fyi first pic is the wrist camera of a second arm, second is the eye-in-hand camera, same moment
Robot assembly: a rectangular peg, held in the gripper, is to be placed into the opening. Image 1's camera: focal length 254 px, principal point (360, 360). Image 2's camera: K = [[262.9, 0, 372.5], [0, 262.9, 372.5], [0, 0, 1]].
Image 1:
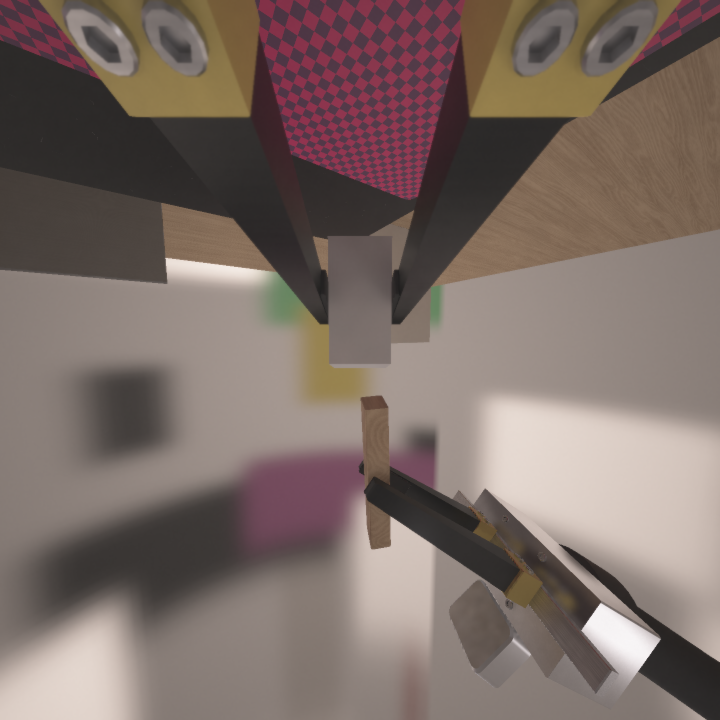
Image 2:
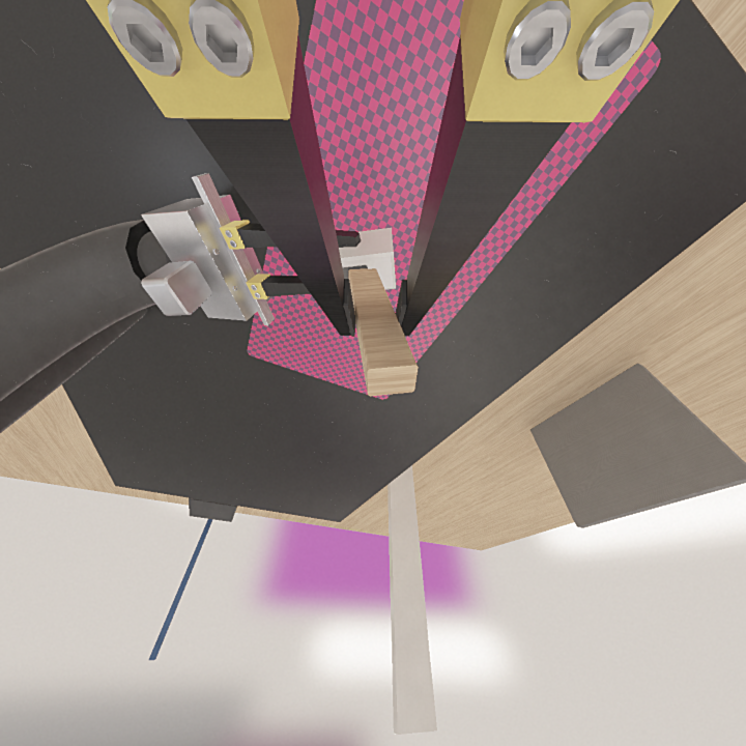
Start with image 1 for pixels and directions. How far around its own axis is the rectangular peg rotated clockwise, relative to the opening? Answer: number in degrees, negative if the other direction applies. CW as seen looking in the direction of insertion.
8
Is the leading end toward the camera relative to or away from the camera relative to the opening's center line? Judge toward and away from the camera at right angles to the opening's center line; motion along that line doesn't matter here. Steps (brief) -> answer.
Image 1: leading end at (373, 402), opening at (359, 362)
Image 2: leading end at (362, 279), opening at (355, 276)
Let g be the gap along the axis, d the offset away from image 1's camera, and s the offset to the right in image 1
s ≈ 7.9 mm
In image 1 it looks 23.0 mm out along the axis: 0.99 g - 0.1 d = 23.0
In image 2 it looks 5.0 mm across the axis (right is positive): 0.94 d - 0.35 s = 5.0
Solving: g = 24.1 mm, d = 8.3 mm
Answer: Away
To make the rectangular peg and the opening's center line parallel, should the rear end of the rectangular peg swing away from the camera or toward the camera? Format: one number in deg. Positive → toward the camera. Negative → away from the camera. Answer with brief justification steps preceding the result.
Leading end at (373, 402)
50 mm back along its center line: (376, 475)
If it were straight, that would be at (373, 483)
The difference has a component of 7.7 px away from the camera
At about 0.91 px/mm, that's 7.7 / 0.91 = 8.5 mm
Its rear end leans asin(8.5 / 50) = 10° that way, so its leading end points toward the camera
Answer: 10
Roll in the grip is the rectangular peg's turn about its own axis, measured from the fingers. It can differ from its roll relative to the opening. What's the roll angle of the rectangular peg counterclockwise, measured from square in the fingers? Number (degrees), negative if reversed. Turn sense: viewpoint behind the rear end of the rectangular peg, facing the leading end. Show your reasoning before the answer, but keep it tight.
Across its leading end, its midline runs from (362, 403) to (385, 401)
Square in the fingers, that would run from (362, 403) to (385, 401)
So it's rolled about 0°
Answer: 0
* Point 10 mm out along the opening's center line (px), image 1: (359, 381)
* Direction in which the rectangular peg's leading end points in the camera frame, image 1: [-0.05, -0.96, -0.26]
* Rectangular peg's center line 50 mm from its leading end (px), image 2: (373, 316)
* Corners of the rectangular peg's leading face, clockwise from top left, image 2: (348, 269), (376, 268), (376, 288), (349, 290)
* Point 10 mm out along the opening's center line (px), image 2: (354, 282)
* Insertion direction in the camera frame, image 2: [0.02, -0.70, 0.71]
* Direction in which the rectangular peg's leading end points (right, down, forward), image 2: [-0.14, -0.65, 0.75]
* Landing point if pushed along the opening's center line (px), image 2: (364, 264)
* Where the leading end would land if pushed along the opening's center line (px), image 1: (374, 361)
